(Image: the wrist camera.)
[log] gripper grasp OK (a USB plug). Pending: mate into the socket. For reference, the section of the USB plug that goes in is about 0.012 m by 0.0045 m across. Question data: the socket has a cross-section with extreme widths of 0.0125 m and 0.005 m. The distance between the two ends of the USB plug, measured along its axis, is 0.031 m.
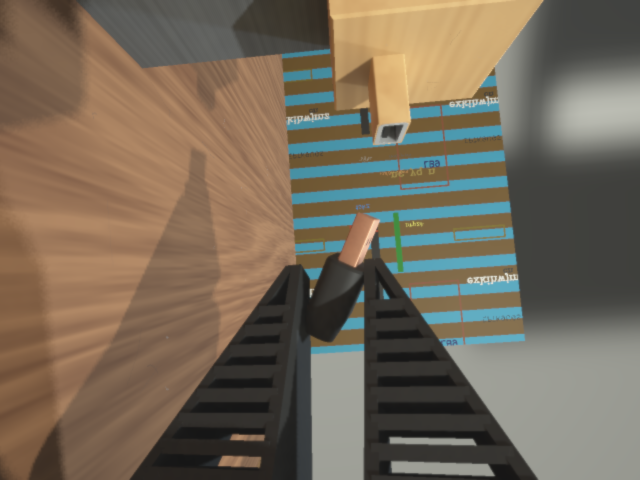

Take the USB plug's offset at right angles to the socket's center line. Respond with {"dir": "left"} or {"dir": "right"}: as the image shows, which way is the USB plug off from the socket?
{"dir": "left"}

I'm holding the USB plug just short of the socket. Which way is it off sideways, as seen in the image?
Left.

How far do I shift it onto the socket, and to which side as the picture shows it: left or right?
6.9 mm to the right

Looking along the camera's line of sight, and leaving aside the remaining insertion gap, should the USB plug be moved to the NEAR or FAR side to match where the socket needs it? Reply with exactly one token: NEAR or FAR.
FAR

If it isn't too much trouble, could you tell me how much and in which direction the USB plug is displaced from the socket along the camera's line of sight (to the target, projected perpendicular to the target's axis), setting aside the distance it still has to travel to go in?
5.8 mm toward the camera

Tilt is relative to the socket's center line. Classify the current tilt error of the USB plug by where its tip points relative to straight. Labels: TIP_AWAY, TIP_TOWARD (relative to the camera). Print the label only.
TIP_TOWARD

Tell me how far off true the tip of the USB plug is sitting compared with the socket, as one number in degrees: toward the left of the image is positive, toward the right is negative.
-27.8°

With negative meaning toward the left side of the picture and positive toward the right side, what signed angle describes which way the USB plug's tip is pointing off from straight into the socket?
+27.8°
